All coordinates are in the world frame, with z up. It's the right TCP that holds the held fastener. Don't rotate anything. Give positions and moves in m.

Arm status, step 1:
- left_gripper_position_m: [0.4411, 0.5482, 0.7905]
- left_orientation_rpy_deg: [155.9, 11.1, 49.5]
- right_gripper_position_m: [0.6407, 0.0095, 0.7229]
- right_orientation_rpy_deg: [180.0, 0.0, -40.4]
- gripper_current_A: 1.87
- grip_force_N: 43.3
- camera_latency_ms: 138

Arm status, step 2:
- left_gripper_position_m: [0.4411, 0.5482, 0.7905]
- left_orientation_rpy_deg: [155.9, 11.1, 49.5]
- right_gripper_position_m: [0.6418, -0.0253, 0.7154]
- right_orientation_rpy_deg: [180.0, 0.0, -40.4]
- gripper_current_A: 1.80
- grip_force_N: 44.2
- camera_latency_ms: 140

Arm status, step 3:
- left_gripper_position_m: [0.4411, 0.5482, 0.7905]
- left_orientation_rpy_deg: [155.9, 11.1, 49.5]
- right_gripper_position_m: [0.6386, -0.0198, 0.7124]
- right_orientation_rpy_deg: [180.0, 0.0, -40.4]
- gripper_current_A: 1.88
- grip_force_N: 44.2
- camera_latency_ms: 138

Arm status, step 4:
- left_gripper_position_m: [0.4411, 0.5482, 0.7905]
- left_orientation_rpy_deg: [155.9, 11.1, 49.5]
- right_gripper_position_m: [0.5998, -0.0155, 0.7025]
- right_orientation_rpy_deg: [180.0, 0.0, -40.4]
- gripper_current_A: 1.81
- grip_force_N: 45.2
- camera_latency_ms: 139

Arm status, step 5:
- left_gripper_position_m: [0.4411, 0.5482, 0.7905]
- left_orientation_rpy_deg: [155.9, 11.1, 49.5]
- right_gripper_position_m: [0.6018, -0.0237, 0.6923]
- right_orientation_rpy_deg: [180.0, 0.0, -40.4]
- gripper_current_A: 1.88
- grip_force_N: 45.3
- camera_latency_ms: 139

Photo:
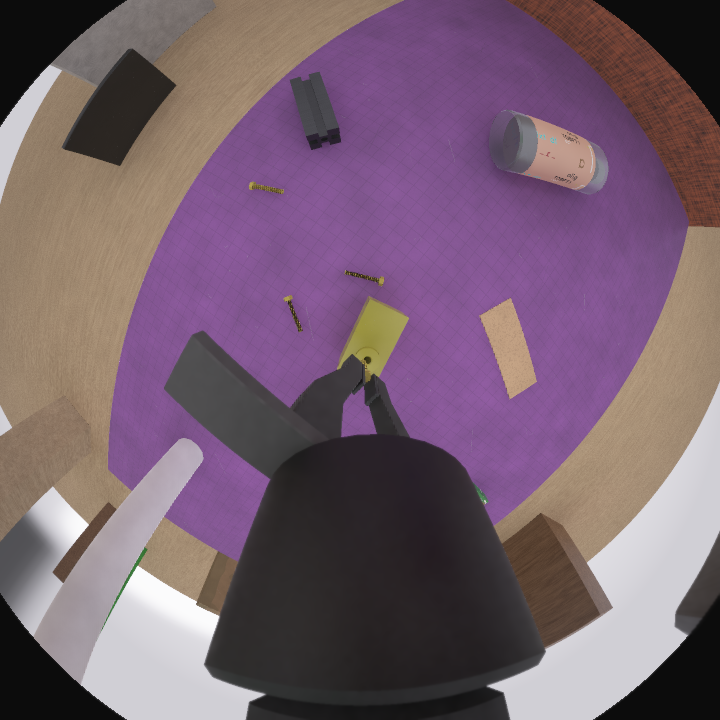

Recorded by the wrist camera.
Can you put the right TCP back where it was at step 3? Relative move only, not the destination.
[0.0368, 0.0039, 0.0201]
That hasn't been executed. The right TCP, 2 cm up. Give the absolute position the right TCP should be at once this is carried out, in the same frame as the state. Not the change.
[0.6018, -0.0237, 0.7123]
